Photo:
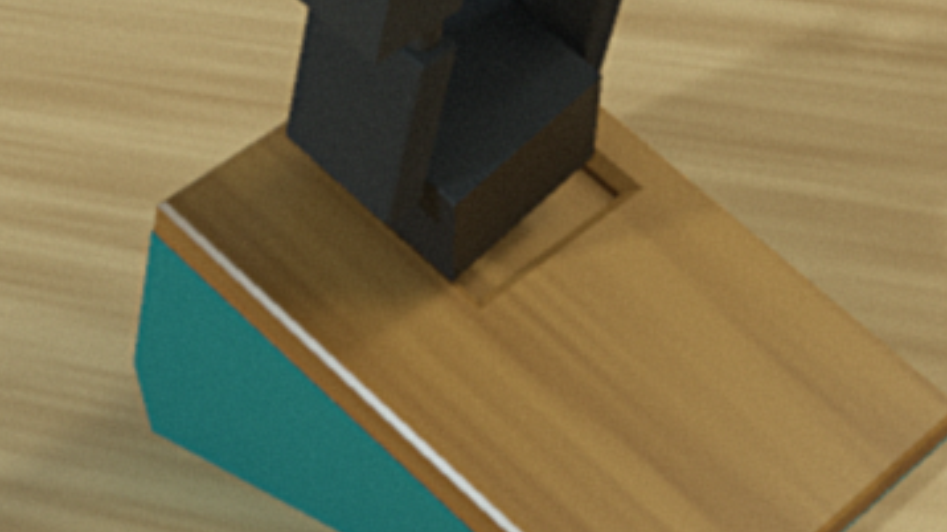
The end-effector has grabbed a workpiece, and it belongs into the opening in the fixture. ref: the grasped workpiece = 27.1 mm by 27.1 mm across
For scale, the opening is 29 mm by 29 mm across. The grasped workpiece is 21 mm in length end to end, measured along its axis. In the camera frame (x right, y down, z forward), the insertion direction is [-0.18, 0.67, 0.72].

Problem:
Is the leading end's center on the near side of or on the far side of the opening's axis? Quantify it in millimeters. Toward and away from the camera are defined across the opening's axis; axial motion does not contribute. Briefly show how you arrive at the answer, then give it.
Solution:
Leading end at (452,156), opening at (477,172)
Gap along the axis ≈ 4.7 mm
Pushed straight in, it lands at (447,177)
Its miss has a component of 12.3 px to the near side
Scale that way ≈ 5.62 px/mm
Offset = 12.3 / 5.62 = 2.2 mm
So: Near side, 2.2 mm
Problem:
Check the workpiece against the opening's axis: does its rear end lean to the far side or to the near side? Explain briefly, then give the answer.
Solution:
Leading end at (452,156)
20 mm back along its center line: (454,79)
If it were straight, that would be at (476,59)
The difference has a component of 22.4 px to the near side
At about 5.72 px/mm, that's 22.4 / 5.72 = 3.9 mm
Its rear end leans asin(3.9 / 20) = 11° that way, so its leading end points to the far side
So: Near side
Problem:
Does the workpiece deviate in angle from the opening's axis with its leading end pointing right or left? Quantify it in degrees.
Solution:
Right, 6°
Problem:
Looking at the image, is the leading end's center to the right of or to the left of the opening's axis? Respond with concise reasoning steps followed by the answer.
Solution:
Leading end at (452,156), opening at (477,172)
Gap along the axis ≈ 4.7 mm
Pushed straight in, it lands at (447,177)
Its miss has a component of 27.8 px left
Scale that way ≈ 7.31 px/mm
Offset = 27.8 / 7.31 = 3.8 mm
So: Left
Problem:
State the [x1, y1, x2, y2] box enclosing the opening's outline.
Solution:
[328, 60, 623, 293]
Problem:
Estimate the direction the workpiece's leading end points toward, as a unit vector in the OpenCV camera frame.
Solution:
[-0.04, 0.54, 0.84]
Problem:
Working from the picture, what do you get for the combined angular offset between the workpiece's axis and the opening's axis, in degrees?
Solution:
13°
